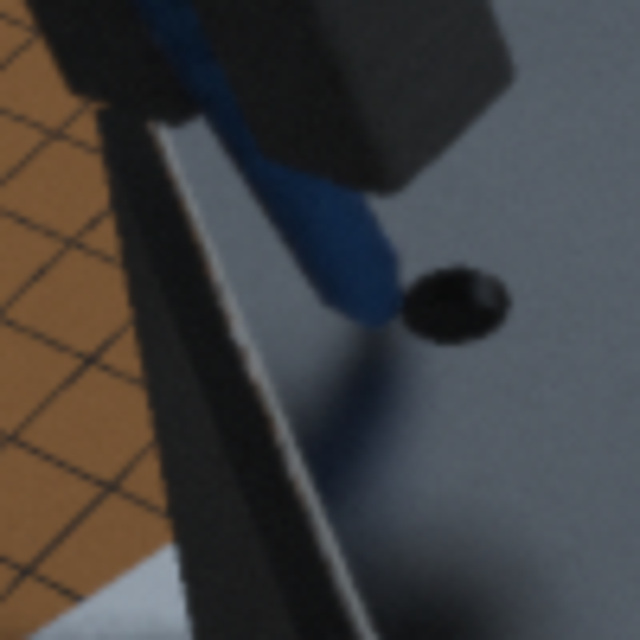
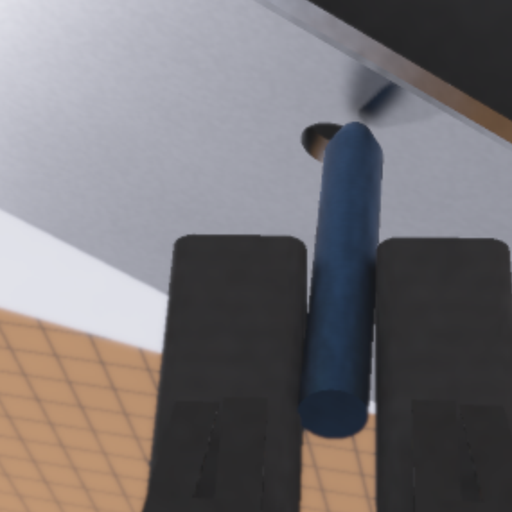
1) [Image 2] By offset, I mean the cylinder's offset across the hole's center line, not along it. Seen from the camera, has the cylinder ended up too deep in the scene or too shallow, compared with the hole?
Too shallow
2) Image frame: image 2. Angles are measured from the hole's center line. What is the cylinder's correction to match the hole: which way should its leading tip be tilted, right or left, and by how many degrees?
Right, 7.5 degrees
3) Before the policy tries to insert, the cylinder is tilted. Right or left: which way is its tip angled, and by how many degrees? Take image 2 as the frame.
Left, 7.5 degrees
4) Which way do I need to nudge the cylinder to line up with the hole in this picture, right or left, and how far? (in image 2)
Left, 1 mm
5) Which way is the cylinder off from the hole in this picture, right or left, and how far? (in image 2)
Right, 1 mm
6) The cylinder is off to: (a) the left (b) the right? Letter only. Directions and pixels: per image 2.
b
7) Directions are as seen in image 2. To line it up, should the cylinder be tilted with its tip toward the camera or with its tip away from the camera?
Tilt it 16.9° with its tip toward the camera.
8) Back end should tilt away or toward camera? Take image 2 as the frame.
away
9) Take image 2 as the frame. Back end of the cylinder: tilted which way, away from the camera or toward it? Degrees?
Toward the camera, 16.9°
